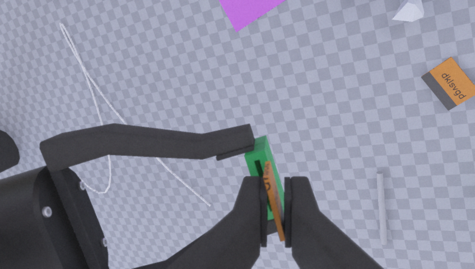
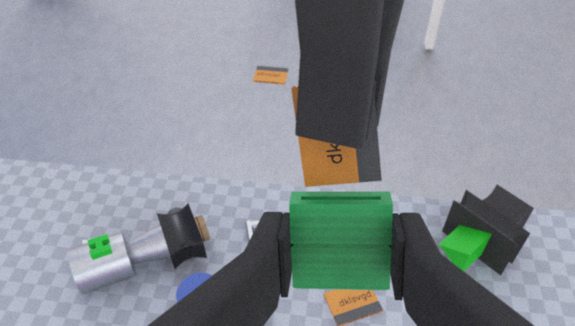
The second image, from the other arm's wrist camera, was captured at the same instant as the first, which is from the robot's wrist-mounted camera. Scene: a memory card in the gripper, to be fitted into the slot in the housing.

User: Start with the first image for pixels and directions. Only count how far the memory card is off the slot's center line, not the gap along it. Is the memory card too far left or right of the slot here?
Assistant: right
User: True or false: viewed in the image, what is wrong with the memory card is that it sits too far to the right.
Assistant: True
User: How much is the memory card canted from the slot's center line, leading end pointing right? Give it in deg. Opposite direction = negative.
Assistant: 0
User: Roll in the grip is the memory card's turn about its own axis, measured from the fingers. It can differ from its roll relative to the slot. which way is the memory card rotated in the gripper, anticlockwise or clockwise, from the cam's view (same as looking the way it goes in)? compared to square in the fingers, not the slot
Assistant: anticlockwise
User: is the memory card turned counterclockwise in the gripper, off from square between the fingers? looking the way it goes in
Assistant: yes
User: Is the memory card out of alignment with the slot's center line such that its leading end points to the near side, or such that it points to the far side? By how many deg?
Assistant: 6 degrees to the far side
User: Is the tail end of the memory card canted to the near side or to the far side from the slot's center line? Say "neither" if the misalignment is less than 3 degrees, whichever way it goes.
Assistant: near side
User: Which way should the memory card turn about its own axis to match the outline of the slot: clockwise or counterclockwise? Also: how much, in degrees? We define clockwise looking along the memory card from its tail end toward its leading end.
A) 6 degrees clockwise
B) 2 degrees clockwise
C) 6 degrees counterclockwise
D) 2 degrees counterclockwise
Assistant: D
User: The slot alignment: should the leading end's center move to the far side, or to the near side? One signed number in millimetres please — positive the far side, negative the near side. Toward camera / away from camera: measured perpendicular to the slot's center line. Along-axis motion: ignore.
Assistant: 1
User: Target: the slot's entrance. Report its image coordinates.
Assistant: [264, 186]
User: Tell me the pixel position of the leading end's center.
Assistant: [274, 187]
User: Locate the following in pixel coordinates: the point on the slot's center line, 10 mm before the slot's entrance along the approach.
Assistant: [264, 194]
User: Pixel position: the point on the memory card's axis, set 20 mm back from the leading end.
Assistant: [274, 200]
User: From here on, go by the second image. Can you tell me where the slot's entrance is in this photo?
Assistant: [340, 197]
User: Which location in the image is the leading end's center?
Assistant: [343, 182]
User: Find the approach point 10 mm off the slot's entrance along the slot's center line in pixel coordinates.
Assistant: [340, 167]
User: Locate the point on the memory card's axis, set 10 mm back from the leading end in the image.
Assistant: [339, 152]
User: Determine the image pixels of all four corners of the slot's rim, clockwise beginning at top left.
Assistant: [301, 195], [379, 196], [380, 199], [300, 199]
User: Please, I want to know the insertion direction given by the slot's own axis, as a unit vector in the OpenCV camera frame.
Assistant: [0.04, 0.93, 0.36]
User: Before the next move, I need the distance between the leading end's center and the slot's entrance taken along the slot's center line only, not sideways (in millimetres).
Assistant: 3
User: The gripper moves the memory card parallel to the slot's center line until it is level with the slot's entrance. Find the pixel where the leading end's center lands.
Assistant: [343, 191]
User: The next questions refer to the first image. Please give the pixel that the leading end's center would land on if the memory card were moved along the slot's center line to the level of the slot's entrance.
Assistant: [274, 185]
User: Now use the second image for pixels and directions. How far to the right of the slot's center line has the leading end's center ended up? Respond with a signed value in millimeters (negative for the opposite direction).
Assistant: 1
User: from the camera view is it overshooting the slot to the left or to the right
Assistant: to the right
